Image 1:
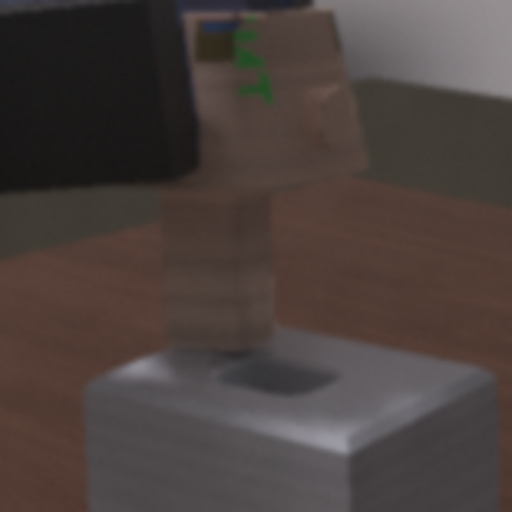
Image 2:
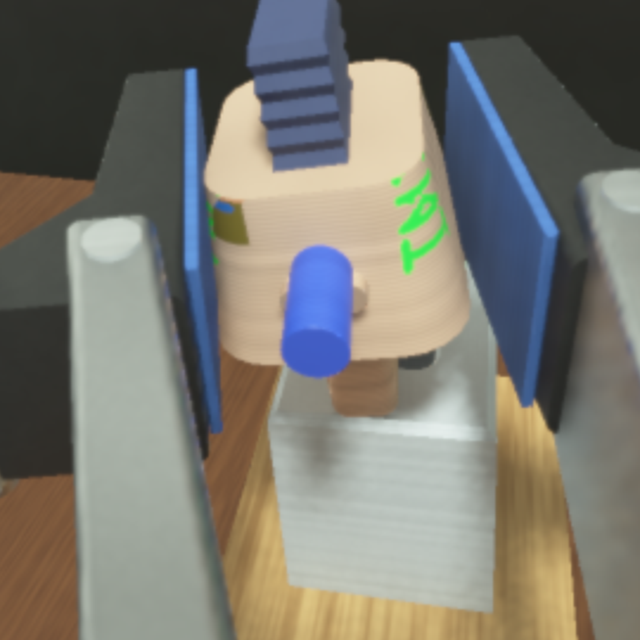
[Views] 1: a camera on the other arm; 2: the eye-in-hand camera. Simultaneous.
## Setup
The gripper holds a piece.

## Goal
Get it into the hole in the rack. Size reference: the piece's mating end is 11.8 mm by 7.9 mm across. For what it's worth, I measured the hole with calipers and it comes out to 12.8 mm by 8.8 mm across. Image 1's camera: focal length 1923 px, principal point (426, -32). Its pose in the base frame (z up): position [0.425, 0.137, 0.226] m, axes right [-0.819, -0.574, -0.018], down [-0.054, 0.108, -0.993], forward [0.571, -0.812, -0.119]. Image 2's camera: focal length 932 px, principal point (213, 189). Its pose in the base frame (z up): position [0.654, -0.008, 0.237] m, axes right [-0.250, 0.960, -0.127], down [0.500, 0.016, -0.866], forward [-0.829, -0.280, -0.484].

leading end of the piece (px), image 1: (220, 341)
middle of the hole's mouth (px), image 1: (275, 374)
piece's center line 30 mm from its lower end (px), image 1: (210, 76)
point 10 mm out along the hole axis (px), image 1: (273, 285)
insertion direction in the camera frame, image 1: [0.02, 0.99, 0.12]
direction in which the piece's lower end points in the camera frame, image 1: [0.04, 1.00, 0.00]
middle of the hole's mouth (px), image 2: (402, 334)
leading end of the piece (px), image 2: (366, 382)
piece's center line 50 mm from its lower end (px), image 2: (291, 7)
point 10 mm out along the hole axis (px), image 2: (400, 271)
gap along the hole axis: 1 mm
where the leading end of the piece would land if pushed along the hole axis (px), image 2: (366, 387)
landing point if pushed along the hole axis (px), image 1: (220, 349)
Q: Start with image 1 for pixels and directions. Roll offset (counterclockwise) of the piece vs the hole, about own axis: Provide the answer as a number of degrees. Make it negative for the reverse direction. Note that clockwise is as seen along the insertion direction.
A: +5
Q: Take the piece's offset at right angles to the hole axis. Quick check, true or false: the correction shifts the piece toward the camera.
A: True
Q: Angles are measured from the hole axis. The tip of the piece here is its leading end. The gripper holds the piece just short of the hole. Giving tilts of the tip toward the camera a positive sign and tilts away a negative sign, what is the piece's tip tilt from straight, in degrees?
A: +7°
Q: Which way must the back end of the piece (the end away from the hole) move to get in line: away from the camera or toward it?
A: Toward it
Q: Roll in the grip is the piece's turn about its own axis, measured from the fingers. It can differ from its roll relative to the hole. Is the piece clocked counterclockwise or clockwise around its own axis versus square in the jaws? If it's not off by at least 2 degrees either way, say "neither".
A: clockwise
